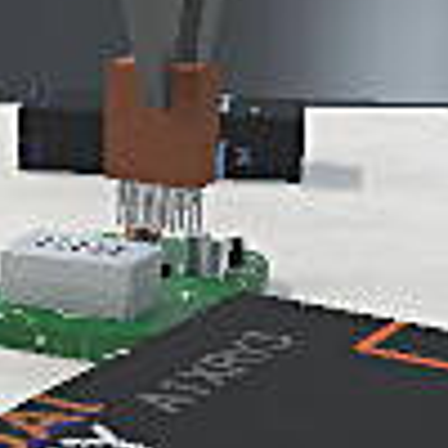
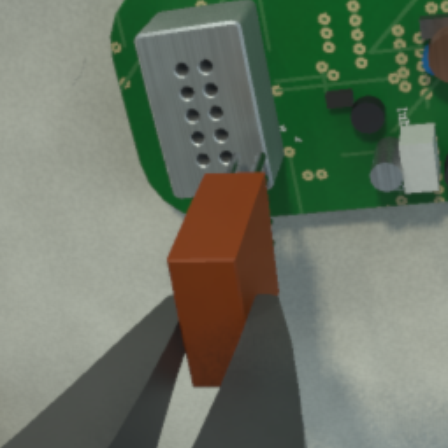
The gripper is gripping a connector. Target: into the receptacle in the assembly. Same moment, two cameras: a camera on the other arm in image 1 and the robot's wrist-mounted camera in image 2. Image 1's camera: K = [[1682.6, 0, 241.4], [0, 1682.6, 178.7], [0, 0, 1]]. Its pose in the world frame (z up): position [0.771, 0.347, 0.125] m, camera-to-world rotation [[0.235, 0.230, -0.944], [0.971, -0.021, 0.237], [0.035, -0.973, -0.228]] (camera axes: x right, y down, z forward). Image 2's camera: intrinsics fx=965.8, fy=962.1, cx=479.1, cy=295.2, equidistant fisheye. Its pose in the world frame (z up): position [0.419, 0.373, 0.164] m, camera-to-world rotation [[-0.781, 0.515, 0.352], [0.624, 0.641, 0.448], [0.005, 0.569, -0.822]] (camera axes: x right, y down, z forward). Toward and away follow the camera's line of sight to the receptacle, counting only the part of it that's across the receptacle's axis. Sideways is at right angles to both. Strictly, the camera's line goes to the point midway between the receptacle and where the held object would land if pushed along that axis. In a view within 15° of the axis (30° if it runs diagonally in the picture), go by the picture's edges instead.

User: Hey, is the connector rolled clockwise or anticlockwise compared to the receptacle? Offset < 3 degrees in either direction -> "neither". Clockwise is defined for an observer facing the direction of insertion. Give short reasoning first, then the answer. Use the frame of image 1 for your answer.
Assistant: Across its tip, its midline runs from (121, 223) to (196, 235)
Matched to the receptacle, that would run from (119, 224) to (197, 234)
So it's rolled about 6° clockwise
=> Clockwise

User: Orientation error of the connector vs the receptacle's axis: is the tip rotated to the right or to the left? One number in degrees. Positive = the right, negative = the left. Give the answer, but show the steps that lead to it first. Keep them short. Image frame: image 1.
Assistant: Tip at (158, 229)
20 mm back along its center line: (162, 120)
If it were straight, that would be at (161, 120)
The difference has a component of 1.2 px to the right
At about 5.64 px/mm, that's 1.2 / 5.64 = 0.2 mm
Its back end leans asin(0.2 / 20) = 1° that way, so its tip points to the left
=> -1

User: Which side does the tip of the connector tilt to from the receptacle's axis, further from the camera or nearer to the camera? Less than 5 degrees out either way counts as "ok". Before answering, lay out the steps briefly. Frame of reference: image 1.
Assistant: If it were straight, the connector would be seen about 75° from end-on
It's seen about 76° from end-on
Its back end leans 76 - 75 = 1° further from the camera, so its tip points nearer to the camera
=> ok

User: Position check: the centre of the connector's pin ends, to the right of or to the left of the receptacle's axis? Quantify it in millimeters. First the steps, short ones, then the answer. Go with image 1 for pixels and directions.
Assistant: Tip at (158, 229), receptacle at (81, 246)
Gap along the axis ≈ 3.4 mm
Pushed straight in, it lands at (157, 247)
Its miss has a component of 76.4 px to the right
Scale that way ≈ 5.56 px/mm
Offset = 76.4 / 5.56 = 13.7 mm
=> Right, 13.7 mm
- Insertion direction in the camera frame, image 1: [-0.03, 0.97, 0.23]
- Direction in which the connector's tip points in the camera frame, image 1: [-0.04, 0.98, 0.20]
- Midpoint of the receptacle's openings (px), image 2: (204, 114)
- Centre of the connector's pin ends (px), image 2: (254, 200)
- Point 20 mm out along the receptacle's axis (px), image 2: (164, 181)
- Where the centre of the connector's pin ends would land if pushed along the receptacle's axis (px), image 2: (258, 189)
